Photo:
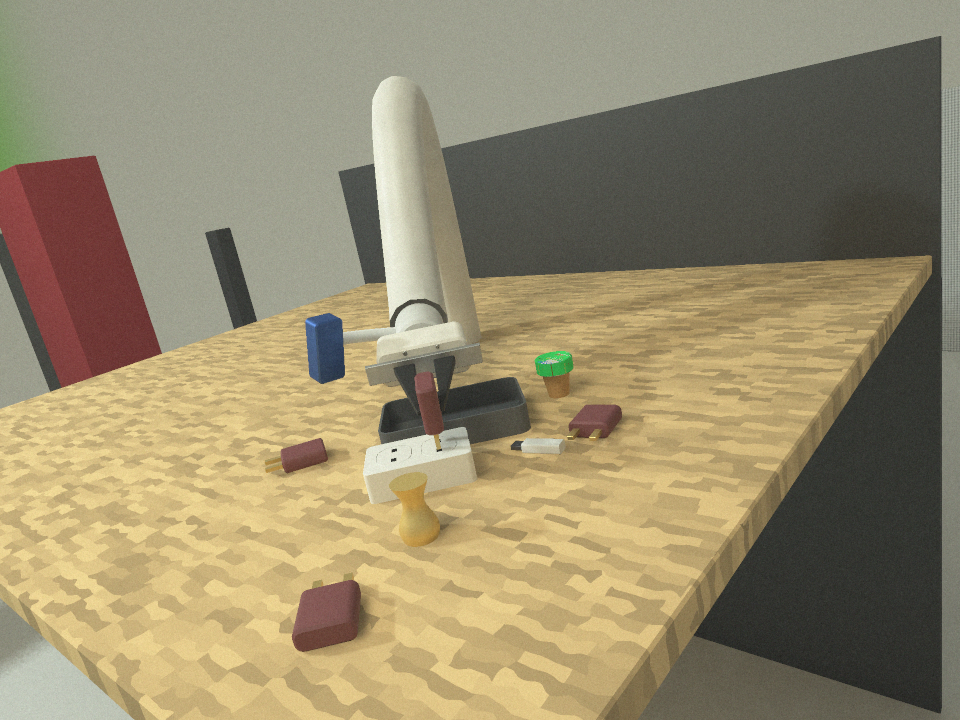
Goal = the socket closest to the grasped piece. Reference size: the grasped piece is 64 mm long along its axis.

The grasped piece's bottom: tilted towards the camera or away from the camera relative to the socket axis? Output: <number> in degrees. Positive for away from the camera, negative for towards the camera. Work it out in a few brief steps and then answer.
If it were straight, the grasped piece would be seen about 68° from end-on
It's seen about 59° from end-on
Its top leans 68 - 59 = 9° towards the camera, so its bottom points away from the camera
Answer: 9
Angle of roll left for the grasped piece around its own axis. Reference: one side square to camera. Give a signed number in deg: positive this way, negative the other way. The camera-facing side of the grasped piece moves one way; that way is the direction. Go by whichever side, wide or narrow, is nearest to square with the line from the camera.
2
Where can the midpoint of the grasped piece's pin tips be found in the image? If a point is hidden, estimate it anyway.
(437, 441)
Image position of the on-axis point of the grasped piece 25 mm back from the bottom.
(432, 418)
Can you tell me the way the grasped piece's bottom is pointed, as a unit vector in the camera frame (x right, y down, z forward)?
[0.17, 0.89, 0.42]
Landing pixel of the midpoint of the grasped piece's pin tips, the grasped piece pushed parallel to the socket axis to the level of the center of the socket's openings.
(438, 445)
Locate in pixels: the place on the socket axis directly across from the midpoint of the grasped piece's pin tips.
(437, 441)
